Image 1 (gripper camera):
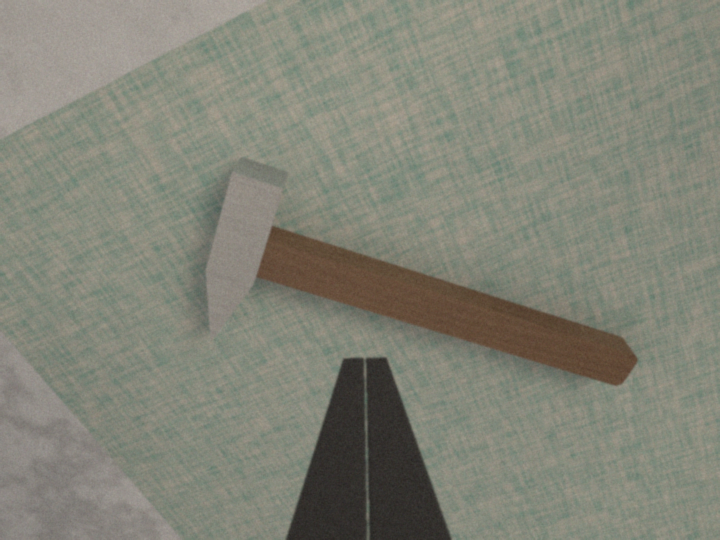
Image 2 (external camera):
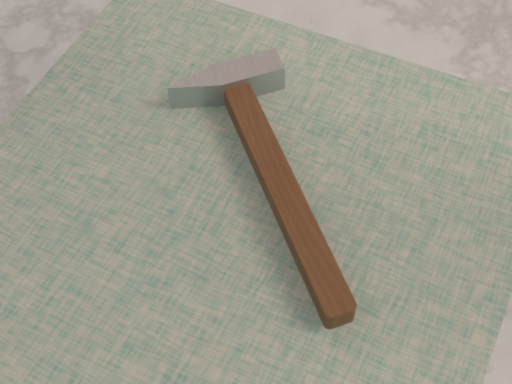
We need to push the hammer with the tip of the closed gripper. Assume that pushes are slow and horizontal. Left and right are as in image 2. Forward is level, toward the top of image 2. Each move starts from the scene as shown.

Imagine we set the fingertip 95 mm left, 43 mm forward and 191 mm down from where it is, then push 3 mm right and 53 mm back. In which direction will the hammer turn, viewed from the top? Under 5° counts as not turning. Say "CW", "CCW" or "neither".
CCW

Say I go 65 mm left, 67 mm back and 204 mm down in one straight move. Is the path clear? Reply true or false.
false

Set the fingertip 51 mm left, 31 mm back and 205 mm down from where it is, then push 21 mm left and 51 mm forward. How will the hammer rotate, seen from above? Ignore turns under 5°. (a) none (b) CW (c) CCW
c
